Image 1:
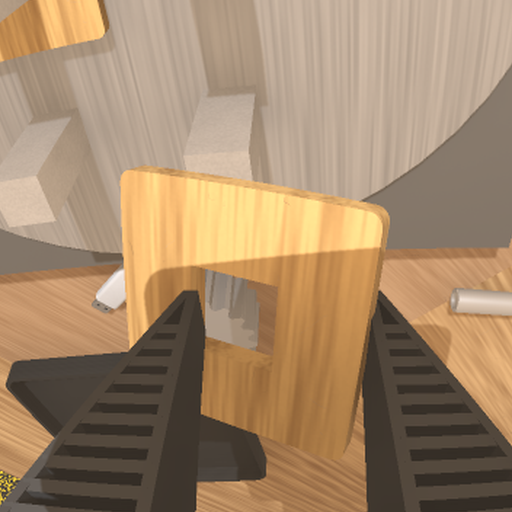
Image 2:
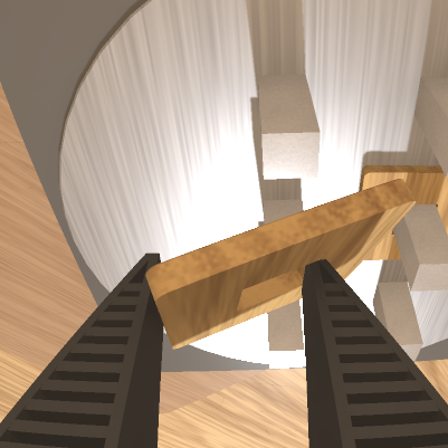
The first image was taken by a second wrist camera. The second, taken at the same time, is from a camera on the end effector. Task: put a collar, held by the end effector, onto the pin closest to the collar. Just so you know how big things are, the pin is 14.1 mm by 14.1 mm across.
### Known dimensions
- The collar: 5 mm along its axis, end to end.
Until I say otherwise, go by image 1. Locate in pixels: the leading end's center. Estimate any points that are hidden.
x=244, y=308
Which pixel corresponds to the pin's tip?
x=220, y=179
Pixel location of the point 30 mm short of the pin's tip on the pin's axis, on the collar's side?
x=205, y=276
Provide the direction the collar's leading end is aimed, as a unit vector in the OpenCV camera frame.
[0.39, -0.44, 0.81]
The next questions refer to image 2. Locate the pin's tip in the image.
x=290, y=156
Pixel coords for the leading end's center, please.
x=267, y=265
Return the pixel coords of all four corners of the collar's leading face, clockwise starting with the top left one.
x=143, y=268, x=406, y=175, x=336, y=264, x=166, y=332
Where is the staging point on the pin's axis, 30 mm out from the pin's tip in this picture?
x=302, y=242
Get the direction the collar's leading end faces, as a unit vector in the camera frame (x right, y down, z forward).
[-0.39, -0.89, 0.22]
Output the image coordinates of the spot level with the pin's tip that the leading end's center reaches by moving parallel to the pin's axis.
x=261, y=153
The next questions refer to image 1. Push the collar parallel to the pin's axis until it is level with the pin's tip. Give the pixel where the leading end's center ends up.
x=254, y=181
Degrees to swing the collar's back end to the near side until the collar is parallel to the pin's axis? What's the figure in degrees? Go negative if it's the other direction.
-20
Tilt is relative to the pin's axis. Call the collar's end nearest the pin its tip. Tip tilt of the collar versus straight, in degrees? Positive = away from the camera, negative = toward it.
+20°
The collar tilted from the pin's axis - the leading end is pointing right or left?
Right
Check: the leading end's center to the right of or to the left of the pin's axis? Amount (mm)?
Right, 7.5 mm
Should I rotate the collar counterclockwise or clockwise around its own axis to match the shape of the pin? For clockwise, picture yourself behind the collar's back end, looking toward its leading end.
Counterclockwise
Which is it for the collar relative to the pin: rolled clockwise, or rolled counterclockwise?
Clockwise
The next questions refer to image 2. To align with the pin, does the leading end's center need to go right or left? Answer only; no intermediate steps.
Right
